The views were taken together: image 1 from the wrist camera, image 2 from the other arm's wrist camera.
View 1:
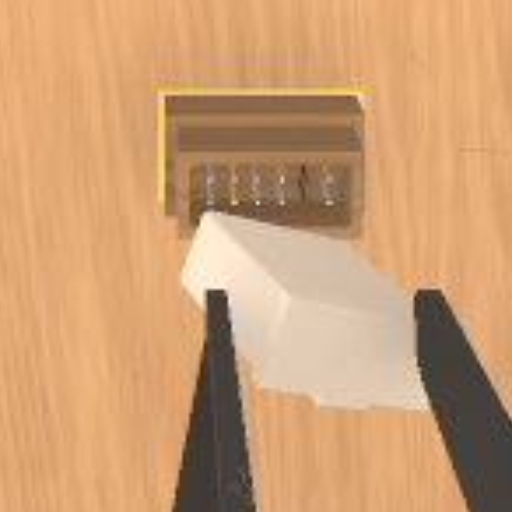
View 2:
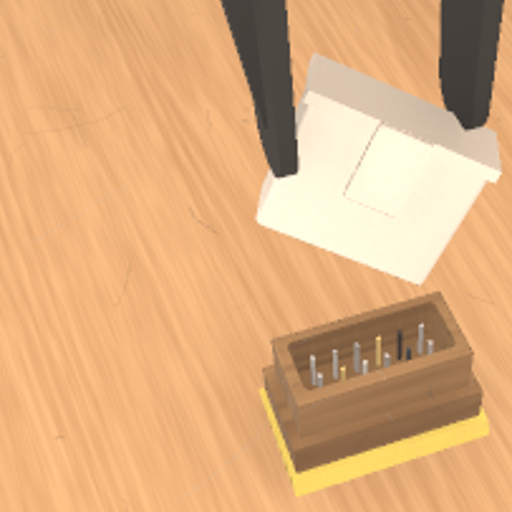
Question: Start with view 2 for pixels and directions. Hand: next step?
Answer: Tilt the held part's tail end 25° left and 9° to the near side, pivoting on its leading end. Turn it 24° counterclockwise, as seen from its tail end. Move the held part 5 mm right and 2 mm to the near side. Then slide it straight in.

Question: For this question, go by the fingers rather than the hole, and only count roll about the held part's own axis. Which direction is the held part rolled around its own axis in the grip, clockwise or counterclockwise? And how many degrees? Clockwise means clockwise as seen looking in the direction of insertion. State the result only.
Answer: Clockwise, 24°
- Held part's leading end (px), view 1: (265, 260)
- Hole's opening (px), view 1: (271, 196)
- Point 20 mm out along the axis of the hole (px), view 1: (285, 264)
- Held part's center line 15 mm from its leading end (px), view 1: (322, 318)
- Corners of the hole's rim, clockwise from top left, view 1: (189, 164), (352, 164), (352, 227), (189, 227)
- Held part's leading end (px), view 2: (342, 235)
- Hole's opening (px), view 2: (371, 344)
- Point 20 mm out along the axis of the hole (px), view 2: (372, 267)
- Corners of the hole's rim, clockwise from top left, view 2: (285, 343), (433, 300), (458, 345), (305, 391)
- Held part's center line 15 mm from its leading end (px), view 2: (382, 160)
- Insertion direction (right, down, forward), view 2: [0.01, 0.60, 0.80]
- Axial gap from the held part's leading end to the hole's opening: 25 mm
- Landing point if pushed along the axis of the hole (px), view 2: (345, 335)
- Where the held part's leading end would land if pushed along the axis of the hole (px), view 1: (249, 175)
